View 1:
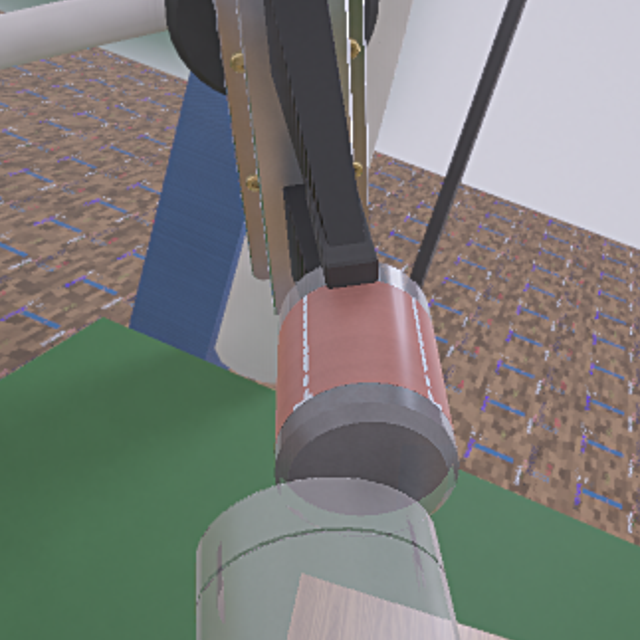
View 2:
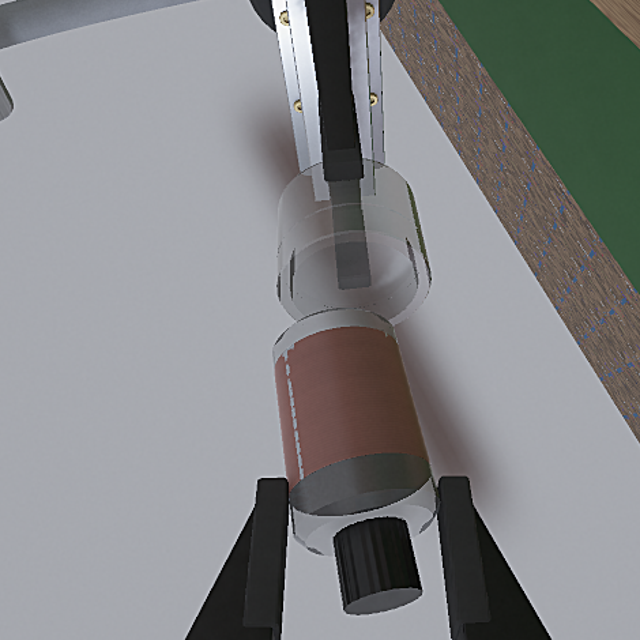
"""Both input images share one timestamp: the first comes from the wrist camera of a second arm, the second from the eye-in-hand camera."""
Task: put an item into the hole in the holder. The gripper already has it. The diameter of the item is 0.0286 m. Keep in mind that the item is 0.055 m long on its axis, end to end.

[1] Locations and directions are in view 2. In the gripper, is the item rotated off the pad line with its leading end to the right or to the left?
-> left
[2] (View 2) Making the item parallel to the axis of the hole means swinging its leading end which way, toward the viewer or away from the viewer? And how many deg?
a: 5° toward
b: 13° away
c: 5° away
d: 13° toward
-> c
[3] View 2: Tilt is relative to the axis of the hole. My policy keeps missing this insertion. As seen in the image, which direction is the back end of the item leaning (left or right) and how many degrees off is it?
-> Right, 6 degrees
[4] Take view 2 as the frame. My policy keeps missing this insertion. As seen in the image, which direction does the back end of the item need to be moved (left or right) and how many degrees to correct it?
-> Left, 6 degrees
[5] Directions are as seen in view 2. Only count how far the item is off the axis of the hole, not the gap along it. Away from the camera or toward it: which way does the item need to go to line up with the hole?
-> toward
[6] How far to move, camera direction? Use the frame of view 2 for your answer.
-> 8.5 mm toward the camera.
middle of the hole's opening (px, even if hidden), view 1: (317, 553)
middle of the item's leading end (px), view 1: (367, 482)
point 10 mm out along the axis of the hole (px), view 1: (310, 499)
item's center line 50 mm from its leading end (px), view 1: (352, 297)
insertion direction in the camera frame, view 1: [0.11, 0.64, -0.76]
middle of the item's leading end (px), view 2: (333, 339)
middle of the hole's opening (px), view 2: (354, 288)
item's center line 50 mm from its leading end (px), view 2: (377, 569)
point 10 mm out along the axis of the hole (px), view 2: (358, 321)
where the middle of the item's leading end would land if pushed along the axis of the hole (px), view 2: (331, 314)
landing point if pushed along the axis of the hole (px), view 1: (375, 523)
